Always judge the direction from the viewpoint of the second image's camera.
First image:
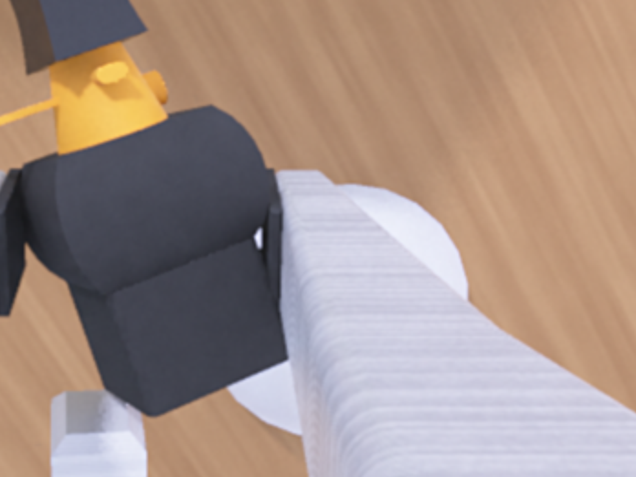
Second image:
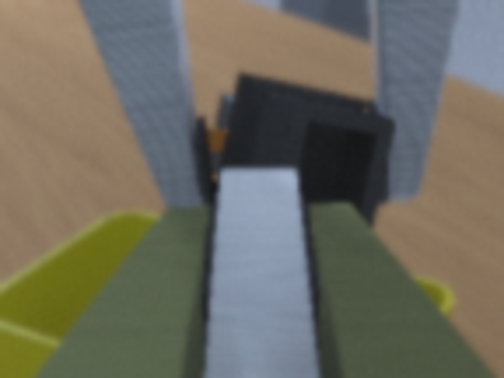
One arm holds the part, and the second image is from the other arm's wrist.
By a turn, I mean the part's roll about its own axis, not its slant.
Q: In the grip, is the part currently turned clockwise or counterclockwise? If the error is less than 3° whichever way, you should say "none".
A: clockwise
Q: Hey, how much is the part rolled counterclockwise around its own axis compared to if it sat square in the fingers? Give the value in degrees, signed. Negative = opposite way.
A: -19
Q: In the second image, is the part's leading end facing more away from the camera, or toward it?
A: toward
